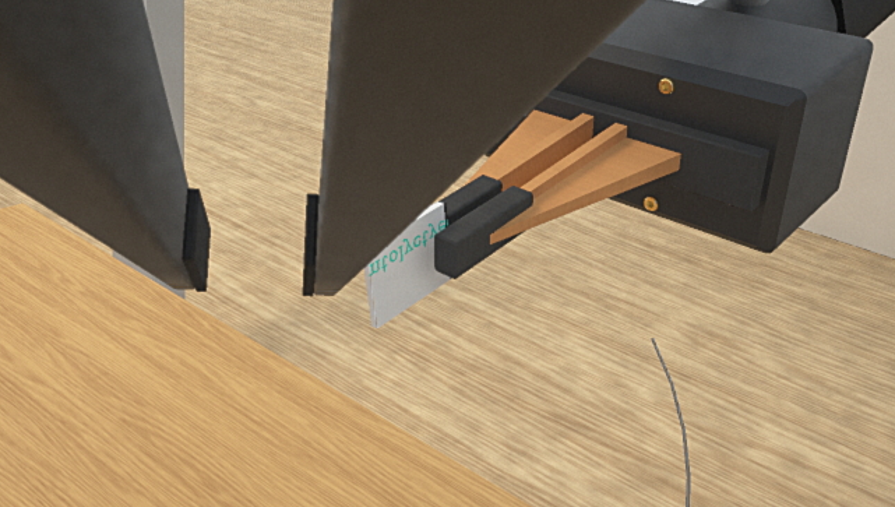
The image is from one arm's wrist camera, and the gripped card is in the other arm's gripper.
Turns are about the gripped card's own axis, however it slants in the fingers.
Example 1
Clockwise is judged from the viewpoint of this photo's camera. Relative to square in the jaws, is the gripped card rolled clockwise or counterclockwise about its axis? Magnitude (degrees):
counterclockwise, 6°

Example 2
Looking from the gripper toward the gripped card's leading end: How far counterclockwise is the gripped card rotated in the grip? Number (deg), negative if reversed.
-6

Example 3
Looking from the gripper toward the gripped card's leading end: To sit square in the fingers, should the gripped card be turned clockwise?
no
